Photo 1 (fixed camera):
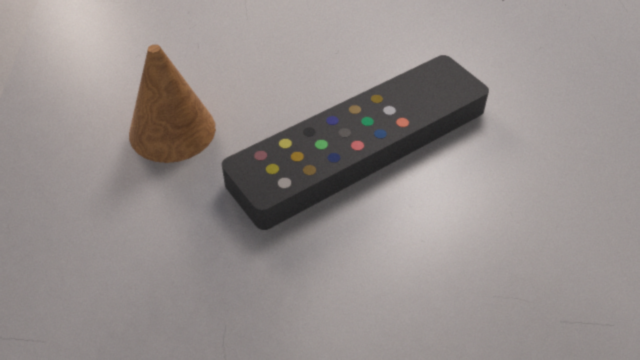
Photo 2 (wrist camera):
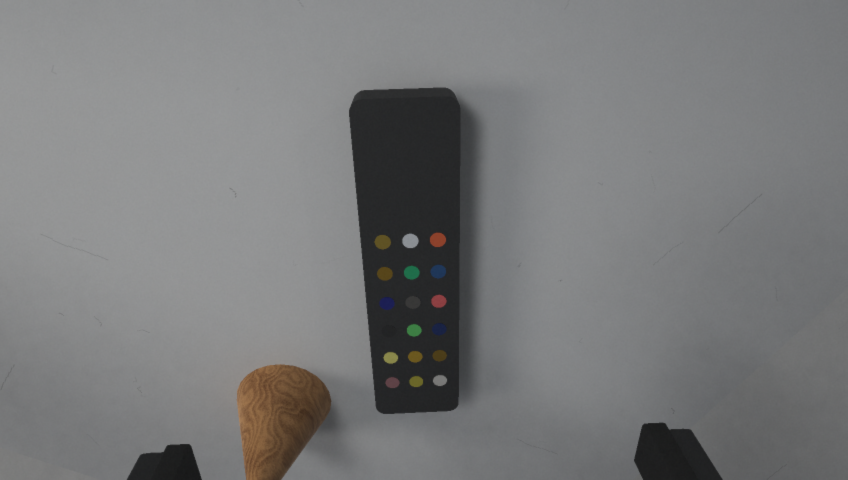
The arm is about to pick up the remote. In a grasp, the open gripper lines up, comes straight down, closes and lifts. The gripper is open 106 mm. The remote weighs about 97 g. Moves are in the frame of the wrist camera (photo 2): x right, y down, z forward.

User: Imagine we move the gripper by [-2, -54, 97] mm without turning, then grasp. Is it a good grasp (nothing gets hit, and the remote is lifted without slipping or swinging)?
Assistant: No

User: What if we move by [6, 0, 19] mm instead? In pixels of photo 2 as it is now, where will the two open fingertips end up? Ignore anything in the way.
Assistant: [249, 432] and [631, 415]
